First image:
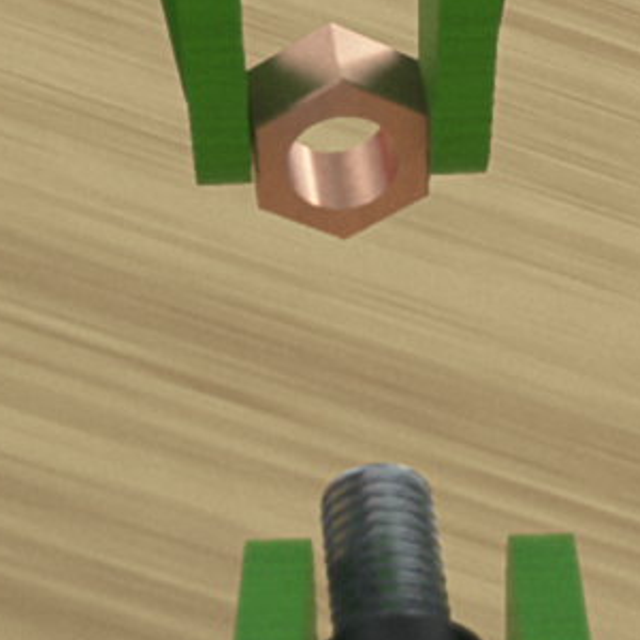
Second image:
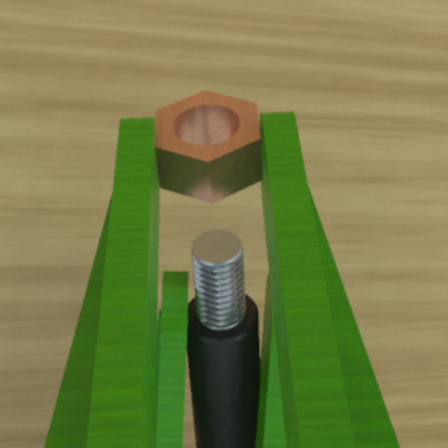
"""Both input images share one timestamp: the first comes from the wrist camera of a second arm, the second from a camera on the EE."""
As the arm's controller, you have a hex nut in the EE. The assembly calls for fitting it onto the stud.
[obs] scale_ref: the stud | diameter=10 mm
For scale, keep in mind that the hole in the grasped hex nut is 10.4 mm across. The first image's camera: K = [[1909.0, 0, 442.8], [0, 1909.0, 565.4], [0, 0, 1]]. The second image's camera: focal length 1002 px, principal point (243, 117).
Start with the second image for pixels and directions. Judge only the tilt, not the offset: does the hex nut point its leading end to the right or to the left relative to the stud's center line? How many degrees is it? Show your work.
Leading end at (210, 166)
10 mm back along its center line: (205, 116)
If it were straight, that would be at (207, 116)
The difference has a component of 1.8 px to the left
At about 6.53 px/mm, that's 1.8 / 6.53 = 0.3 mm
Its tail end leans asin(0.3 / 10) = 2° that way, so its leading end points to the right
=> 2 degrees right
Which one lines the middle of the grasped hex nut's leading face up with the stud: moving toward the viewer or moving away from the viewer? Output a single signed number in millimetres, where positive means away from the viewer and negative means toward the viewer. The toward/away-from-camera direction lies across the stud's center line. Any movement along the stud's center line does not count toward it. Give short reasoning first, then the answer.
The second image: leading end at (210, 166), stud at (217, 245)
The first image: leading end at (343, 163), stud at (375, 499)
Let g be the gap along the axis, d the offset away from the second image's camera, and s the offset to the right in the second image
s ≈ -0.2 mm
In the second image it looks 12.5 mm out along the axis: 0.72 g + 0.69 d = 12.5
In the first image it looks 30.7 mm out along the axis: 0.74 g - 0.67 d - 0.06 s = 30.7
Solving: g = 29.8 mm, d = -12.9 mm
=> 12.9
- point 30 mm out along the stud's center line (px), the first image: (345, 269)
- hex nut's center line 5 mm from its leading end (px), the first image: (337, 130)
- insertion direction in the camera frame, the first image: [0.12, 0.76, -0.64]
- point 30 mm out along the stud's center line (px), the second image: (209, 117)
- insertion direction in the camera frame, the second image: [0.03, 0.80, 0.59]
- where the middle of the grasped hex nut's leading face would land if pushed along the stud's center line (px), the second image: (219, 296)
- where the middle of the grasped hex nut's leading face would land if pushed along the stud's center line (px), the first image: (374, 392)
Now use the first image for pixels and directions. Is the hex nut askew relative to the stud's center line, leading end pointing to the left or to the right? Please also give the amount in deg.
2 degrees right
